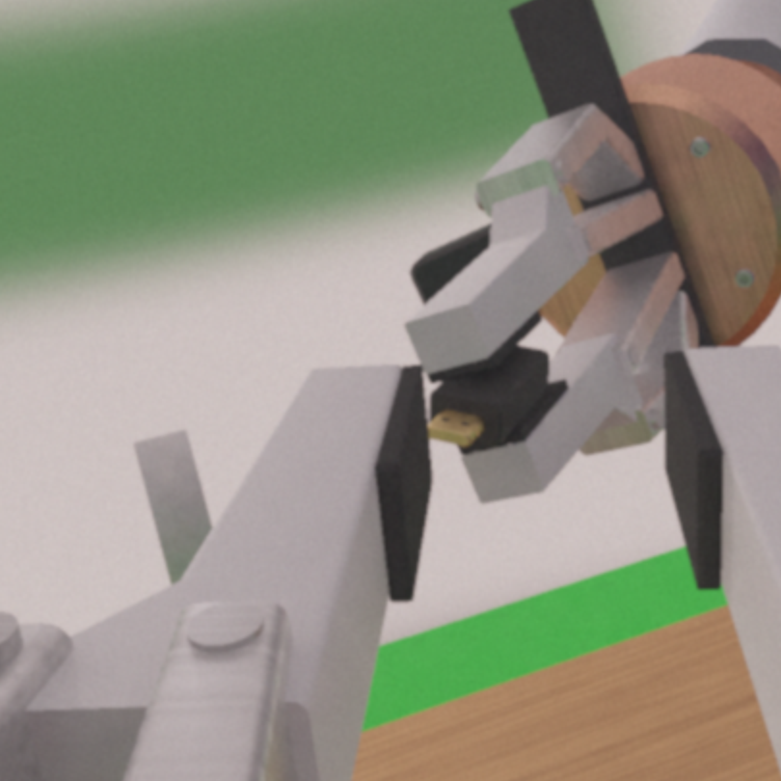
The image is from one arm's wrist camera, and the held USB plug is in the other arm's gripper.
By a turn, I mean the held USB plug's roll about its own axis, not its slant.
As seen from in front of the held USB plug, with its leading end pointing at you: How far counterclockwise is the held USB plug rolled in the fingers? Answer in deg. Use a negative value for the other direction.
-25

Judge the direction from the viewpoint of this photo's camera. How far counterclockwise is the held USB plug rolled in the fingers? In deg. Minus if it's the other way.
-25
